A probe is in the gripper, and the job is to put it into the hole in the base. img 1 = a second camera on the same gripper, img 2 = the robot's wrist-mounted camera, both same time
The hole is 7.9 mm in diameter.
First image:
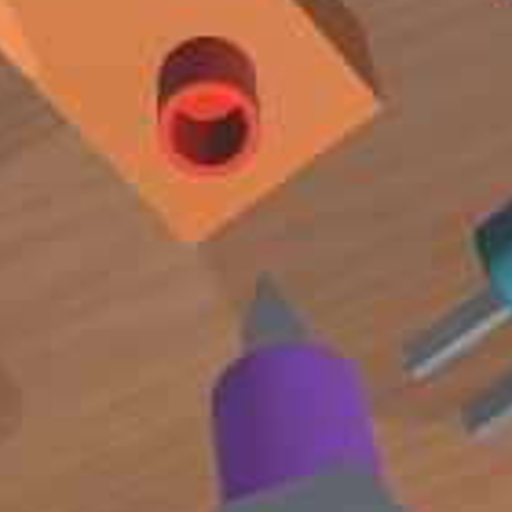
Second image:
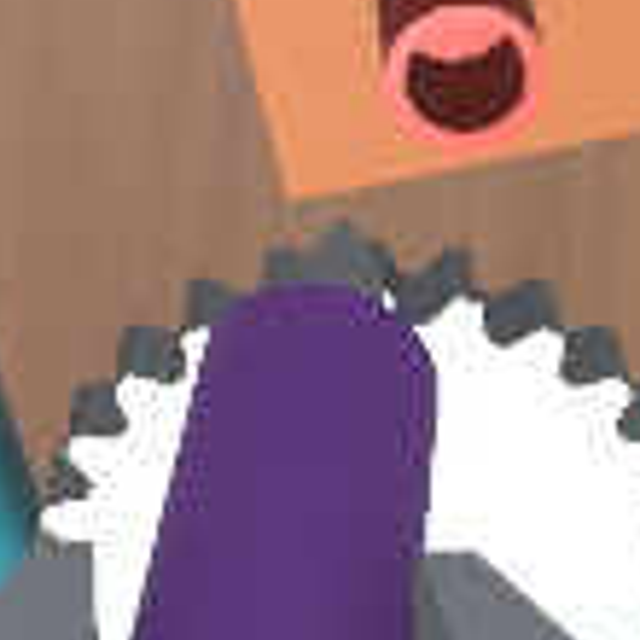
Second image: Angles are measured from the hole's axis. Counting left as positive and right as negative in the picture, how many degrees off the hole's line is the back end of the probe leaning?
7°
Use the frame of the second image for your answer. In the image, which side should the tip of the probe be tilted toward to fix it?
Left
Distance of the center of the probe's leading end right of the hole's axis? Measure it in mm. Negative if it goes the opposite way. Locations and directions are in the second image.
-8
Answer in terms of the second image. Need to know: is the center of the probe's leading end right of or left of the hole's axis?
Left
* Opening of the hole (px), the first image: x=209, y=130
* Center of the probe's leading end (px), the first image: x=262, y=277
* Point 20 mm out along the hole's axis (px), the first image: x=214, y=227
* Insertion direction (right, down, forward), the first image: [-0.04, -0.47, 0.88]
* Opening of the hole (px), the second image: x=465, y=78
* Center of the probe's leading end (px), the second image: x=346, y=222
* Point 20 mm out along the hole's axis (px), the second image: x=492, y=232
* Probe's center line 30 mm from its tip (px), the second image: x=293, y=530
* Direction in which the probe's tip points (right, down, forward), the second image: [0.17, -0.43, 0.89]
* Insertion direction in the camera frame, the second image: [0.06, -0.42, 0.90]
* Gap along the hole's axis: 17 mm
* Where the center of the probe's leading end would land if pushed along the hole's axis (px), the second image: x=337, y=92
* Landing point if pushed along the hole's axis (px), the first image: x=254, y=191
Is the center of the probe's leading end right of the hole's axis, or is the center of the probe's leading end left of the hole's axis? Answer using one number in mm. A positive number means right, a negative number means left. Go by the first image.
4
